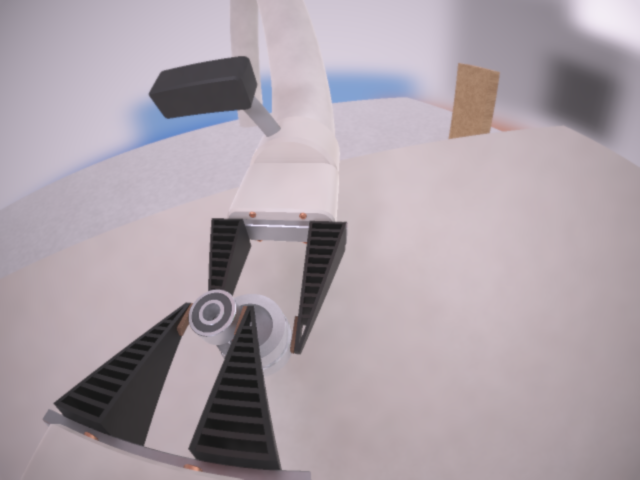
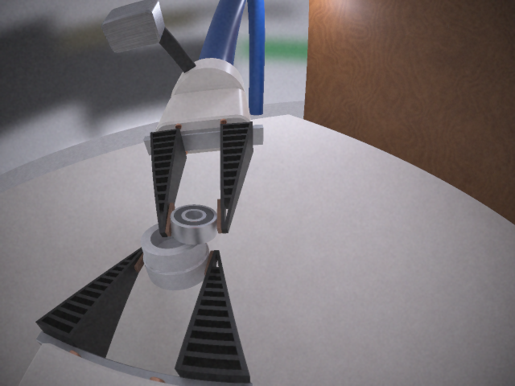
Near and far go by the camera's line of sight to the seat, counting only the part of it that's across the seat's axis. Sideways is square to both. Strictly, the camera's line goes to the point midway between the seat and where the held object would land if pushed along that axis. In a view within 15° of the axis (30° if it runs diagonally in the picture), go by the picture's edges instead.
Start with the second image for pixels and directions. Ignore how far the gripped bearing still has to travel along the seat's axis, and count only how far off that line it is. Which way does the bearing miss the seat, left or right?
right
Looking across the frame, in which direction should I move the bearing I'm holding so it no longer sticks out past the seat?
To the left.
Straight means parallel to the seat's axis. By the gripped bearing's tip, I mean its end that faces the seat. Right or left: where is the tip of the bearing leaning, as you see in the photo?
left
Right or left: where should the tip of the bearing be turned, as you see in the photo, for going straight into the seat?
right
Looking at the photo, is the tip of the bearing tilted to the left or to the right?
To the left.
